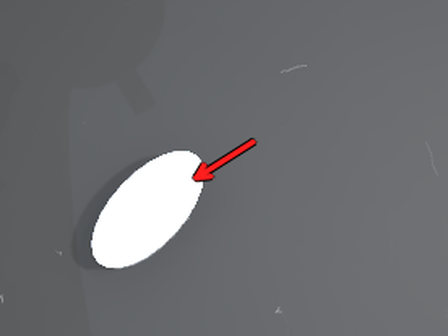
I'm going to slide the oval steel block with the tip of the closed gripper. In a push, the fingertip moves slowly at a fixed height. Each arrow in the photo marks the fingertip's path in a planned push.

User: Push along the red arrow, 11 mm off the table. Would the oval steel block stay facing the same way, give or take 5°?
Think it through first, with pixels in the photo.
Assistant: The push goes from (253, 141) to (196, 177).
In the photo, it goes mostly left.
The center of mass is at (148, 210).
The push's line passes through the center of mass.
Pushing left, through the center of mass, slides it with almost no turn.
Answer: Yes.
